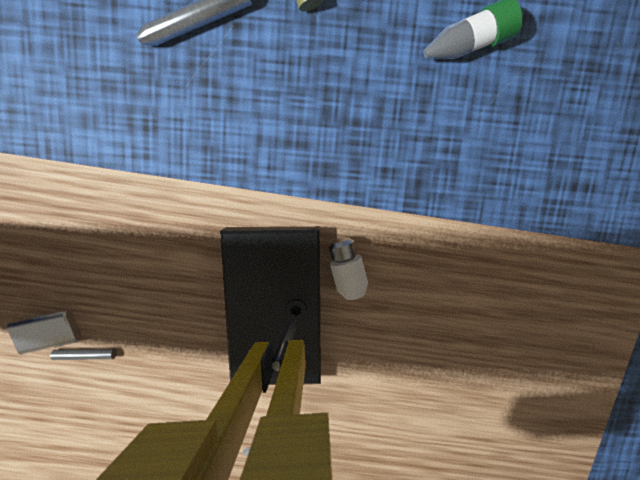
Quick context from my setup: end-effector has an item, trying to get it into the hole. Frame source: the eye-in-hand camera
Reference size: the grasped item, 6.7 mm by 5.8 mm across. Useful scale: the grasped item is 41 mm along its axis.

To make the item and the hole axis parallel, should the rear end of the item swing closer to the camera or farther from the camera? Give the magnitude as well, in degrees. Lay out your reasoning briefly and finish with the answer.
If it were straight, the item would be seen about 25° from end-on
It's seen about 31° from end-on
Its rear end leans 31 - 25 = 6° farther from the camera, so its leading end points closer to the camera
So: 6° closer
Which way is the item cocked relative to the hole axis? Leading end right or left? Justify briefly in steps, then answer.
Leading end at (292, 324)
30 mm back along its center line: (281, 352)
If it were straight, that would be at (288, 349)
The difference has a component of 6.5 px left
At about 1.89 px/mm, that's 6.5 / 1.89 = 3.4 mm
Its rear end leans asin(3.4 / 30) = 7° that way, so its leading end points right
So: Right
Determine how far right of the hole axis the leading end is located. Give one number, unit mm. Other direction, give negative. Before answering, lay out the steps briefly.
Leading end at (292, 324), hole at (296, 311)
Gap along the axis ≈ 20.5 mm
Pushed straight in, it lands at (294, 311)
Its miss has a component of 1.7 px left
Scale that way ≈ 1.5 px/mm
Offset = 1.7 / 1.5 = 1.1 mm
So: -1.1
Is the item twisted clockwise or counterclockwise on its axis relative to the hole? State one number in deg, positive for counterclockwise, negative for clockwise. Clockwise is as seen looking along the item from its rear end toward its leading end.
3
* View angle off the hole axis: 23°
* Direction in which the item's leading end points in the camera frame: [0.12, -0.27, 0.95]
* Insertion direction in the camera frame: [-0.01, -0.20, 0.98]
